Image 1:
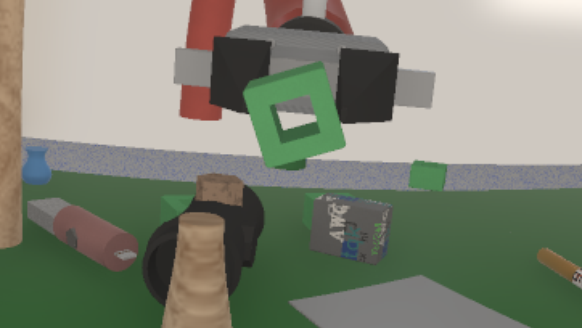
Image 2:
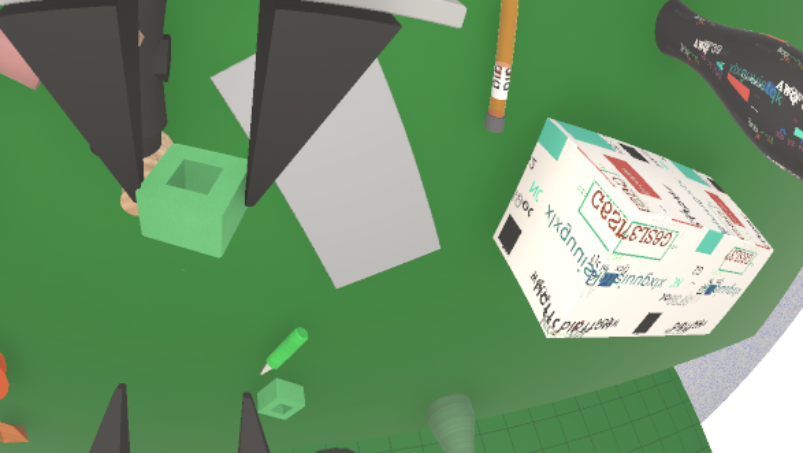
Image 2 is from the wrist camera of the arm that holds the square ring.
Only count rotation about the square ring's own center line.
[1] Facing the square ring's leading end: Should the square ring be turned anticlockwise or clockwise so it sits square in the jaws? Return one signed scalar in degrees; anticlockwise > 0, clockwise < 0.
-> -21
